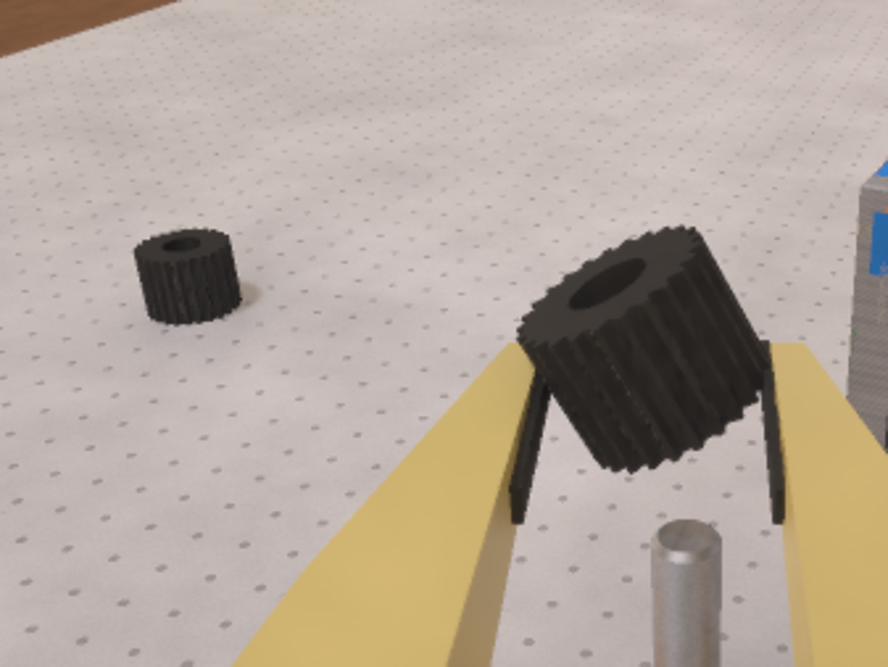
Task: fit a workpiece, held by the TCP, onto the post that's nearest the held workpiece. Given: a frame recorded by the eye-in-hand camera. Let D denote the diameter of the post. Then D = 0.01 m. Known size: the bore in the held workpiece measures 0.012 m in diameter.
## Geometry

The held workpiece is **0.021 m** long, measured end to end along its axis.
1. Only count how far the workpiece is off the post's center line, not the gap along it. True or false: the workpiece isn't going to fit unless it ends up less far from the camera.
True
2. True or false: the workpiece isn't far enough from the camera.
False
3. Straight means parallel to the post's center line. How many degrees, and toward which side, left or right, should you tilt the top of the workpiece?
28 degrees, right
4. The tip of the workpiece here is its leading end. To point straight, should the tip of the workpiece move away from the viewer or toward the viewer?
away
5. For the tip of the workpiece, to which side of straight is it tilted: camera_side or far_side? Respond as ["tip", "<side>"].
["tip", "camera_side"]
